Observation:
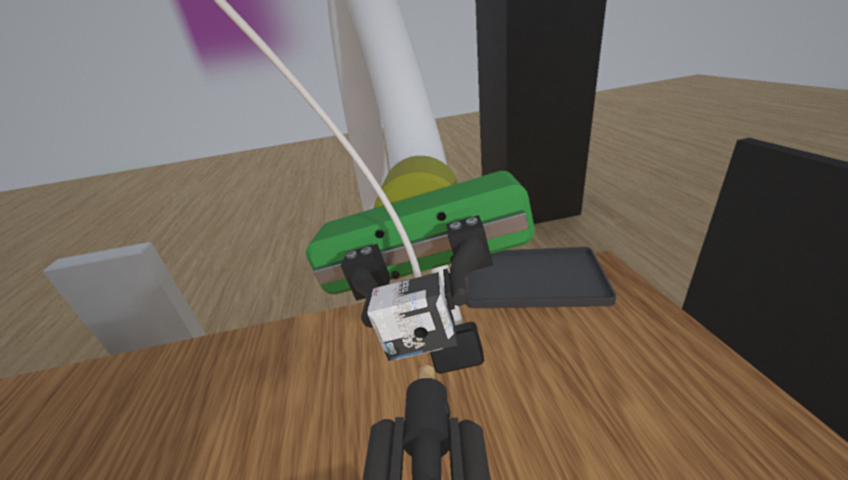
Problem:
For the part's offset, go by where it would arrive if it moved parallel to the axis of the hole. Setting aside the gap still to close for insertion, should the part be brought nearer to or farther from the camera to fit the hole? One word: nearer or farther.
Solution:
farther
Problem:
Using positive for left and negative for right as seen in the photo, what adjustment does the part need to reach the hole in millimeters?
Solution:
+2 mm
